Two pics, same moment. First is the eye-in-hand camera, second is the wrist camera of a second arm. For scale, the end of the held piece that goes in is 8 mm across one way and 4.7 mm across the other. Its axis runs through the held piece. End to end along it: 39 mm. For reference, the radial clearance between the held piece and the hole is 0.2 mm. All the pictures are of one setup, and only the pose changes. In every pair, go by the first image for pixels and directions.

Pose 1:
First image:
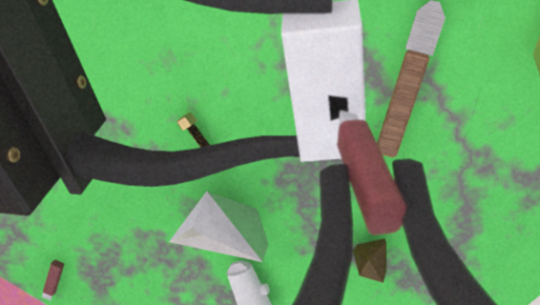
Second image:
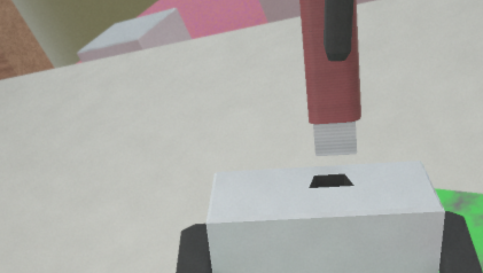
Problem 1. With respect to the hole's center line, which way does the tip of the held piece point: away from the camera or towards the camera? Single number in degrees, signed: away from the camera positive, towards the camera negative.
+2

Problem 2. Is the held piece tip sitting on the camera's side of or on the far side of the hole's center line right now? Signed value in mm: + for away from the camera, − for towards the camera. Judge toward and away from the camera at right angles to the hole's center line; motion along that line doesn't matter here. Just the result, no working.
+1.5

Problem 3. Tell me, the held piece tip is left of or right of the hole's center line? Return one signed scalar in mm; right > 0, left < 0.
+1.9
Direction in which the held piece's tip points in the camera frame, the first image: [-0.16, -0.63, 0.76]
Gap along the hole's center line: 5.2 mm

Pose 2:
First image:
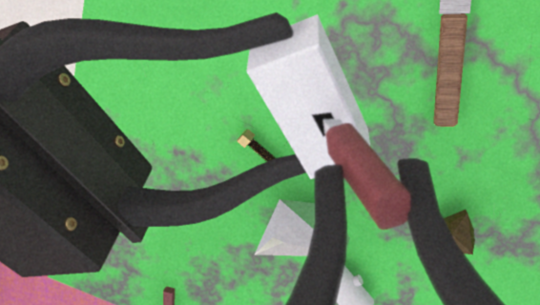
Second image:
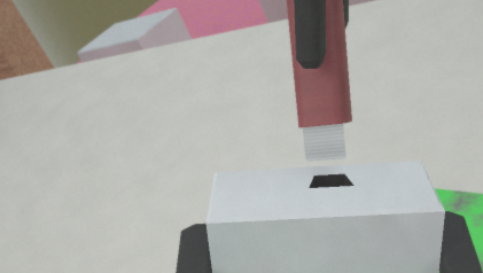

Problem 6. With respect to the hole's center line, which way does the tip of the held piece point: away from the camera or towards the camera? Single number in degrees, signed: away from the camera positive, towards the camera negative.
+10

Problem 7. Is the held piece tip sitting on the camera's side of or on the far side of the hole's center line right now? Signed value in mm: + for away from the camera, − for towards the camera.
-0.8

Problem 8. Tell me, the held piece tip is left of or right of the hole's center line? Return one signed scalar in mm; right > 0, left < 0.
+1.7
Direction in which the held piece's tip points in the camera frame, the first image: [-0.30, -0.54, 0.79]
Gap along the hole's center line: 4.0 mm
